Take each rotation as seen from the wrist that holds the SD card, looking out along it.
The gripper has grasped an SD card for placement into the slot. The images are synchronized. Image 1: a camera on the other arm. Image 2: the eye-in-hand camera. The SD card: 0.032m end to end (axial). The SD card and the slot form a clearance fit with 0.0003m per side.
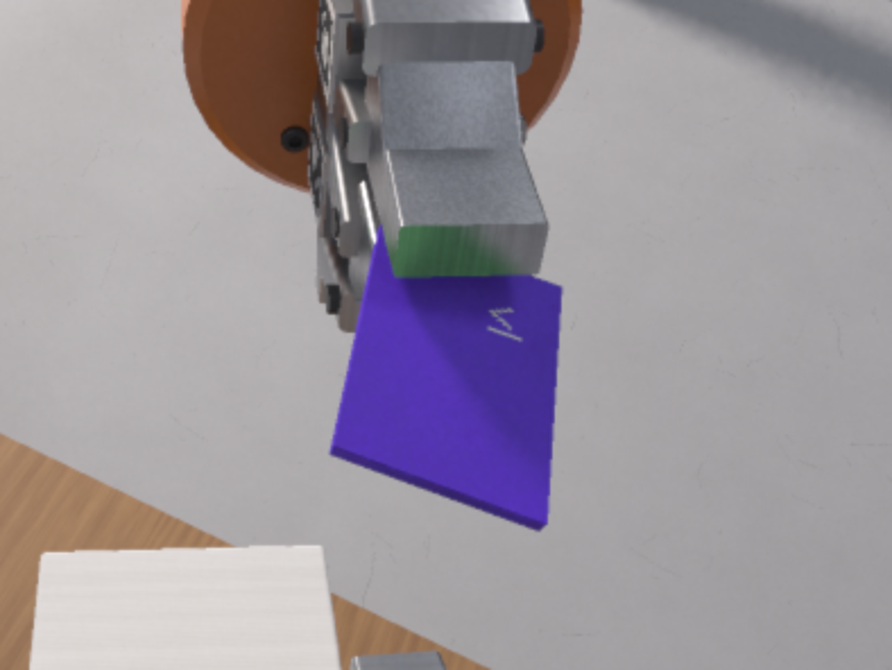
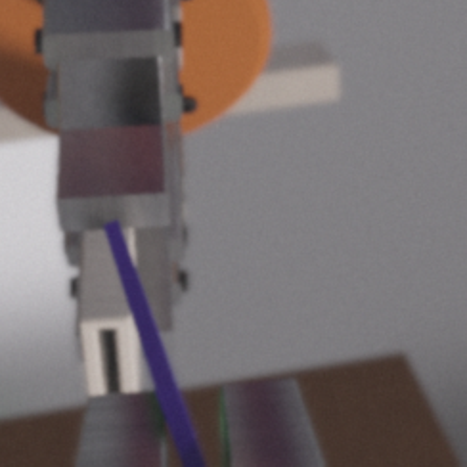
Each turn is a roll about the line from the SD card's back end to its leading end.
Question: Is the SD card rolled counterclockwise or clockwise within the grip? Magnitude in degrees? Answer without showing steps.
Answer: 14 degrees counterclockwise
